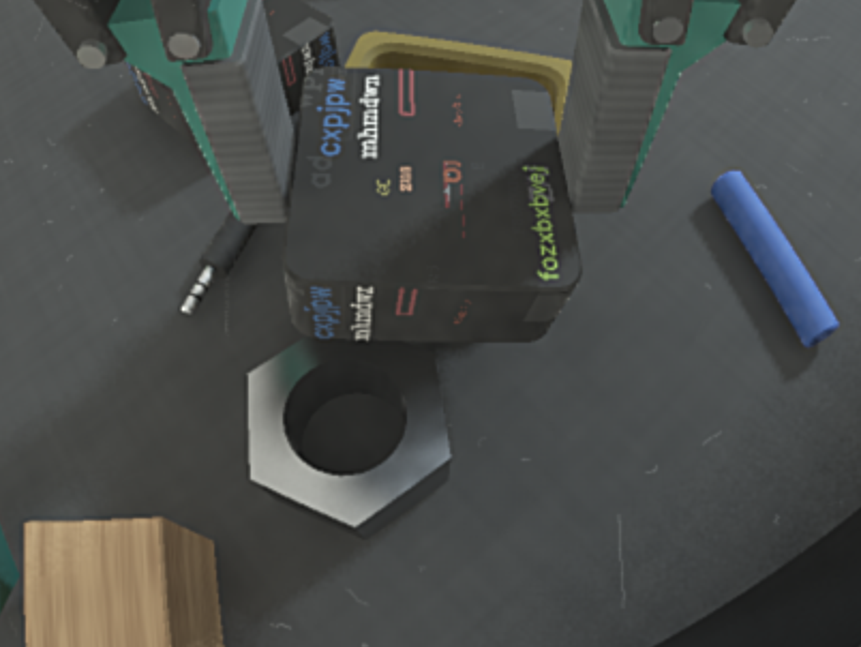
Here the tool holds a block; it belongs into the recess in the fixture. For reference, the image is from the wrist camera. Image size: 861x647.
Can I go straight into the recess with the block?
Not yet. Tilt the block's rear end 7 degrees left, pivoting on its leading end. Turn it 16 degrees clockwise, as seen from its rear end. Move the block 6 mm right and 38 mm to the far side. Then push it straight in.
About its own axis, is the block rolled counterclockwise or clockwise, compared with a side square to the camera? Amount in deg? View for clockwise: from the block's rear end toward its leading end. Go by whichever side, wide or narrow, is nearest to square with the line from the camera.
counterclockwise, 10 degrees
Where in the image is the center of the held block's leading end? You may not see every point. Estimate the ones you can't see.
[420, 230]
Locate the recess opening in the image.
[446, 122]
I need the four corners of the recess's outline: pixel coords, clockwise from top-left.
[376, 44], [561, 72], [535, 226], [312, 183]
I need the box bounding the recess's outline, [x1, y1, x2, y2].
[312, 44, 561, 226]
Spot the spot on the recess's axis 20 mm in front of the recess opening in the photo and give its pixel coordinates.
[446, 64]
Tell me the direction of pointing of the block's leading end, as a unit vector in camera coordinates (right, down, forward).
[-0.07, 0.55, 0.83]
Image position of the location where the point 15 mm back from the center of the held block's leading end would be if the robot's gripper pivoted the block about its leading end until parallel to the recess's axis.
[418, 188]
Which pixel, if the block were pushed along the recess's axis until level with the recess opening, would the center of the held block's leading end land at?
[421, 243]
